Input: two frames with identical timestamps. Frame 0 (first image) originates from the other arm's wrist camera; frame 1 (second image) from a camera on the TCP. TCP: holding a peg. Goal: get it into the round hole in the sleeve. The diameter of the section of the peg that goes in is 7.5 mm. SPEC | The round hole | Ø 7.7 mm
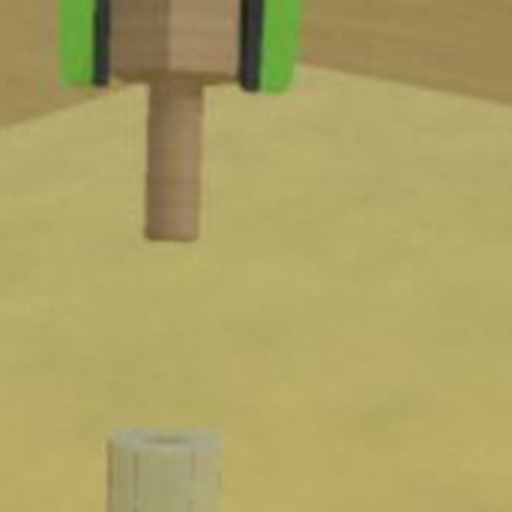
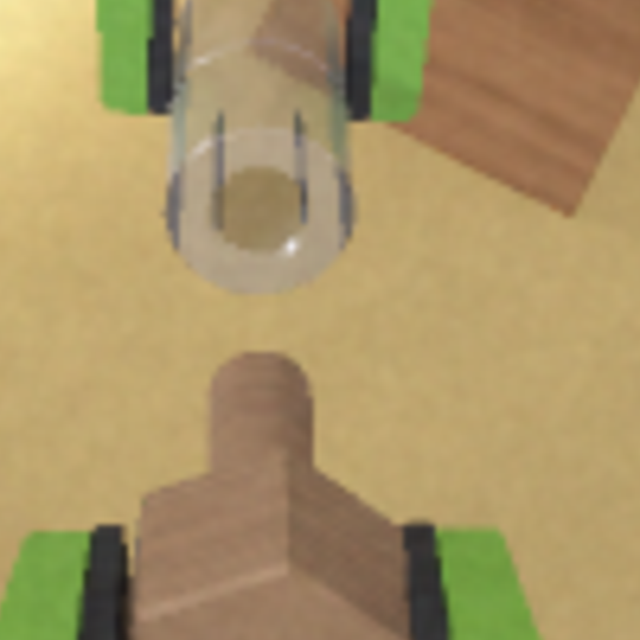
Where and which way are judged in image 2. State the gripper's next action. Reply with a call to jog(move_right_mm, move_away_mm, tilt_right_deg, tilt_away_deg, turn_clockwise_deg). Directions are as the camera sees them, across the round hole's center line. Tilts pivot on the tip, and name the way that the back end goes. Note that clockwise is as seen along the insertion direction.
jog(0.1, 0.0, 0, 0, 0)

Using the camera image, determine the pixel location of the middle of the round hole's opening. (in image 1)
(165, 437)

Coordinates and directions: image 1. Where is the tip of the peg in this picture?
(171, 240)

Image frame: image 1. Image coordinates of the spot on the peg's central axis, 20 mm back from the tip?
(175, 93)

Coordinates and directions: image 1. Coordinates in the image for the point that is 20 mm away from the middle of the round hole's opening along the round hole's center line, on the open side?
(169, 293)

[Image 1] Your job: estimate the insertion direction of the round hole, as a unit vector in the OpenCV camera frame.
[-0.03, 1.00, 0.07]

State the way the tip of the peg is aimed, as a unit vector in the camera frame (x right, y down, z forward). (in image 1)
[-0.03, 1.00, 0.07]

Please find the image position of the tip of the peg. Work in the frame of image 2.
(260, 391)

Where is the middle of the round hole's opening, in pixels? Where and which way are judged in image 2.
(259, 214)

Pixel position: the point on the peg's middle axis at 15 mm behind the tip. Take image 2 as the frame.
(261, 510)

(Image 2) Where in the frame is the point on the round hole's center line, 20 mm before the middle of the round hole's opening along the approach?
(260, 340)

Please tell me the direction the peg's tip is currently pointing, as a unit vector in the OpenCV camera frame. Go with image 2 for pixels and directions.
[0.00, -0.36, 0.93]

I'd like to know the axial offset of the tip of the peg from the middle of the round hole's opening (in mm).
27.1

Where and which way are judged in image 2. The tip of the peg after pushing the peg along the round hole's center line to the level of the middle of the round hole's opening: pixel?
(258, 214)

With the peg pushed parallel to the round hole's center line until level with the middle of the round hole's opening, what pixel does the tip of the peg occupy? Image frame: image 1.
(166, 437)

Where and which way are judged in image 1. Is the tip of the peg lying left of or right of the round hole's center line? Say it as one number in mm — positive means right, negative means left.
0.1
